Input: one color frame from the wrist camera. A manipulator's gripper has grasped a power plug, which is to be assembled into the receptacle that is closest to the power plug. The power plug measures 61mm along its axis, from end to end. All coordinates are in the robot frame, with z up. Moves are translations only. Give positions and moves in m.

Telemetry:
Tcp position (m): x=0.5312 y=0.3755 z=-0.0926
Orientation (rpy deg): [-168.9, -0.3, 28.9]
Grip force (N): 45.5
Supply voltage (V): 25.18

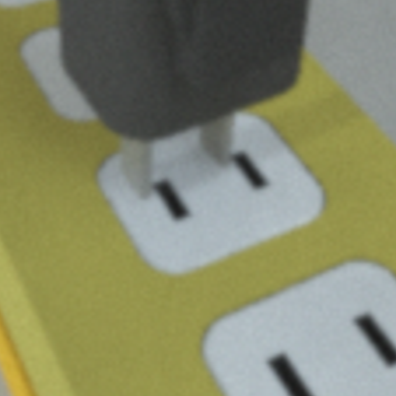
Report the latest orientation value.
[-168.9, -0.3, 28.9]
